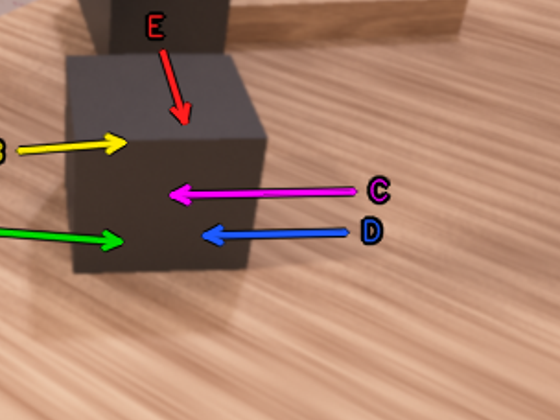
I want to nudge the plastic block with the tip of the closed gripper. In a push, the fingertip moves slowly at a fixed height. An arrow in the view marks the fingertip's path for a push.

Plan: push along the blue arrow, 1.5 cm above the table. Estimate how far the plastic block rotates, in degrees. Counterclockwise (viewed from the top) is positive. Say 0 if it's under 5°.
-24
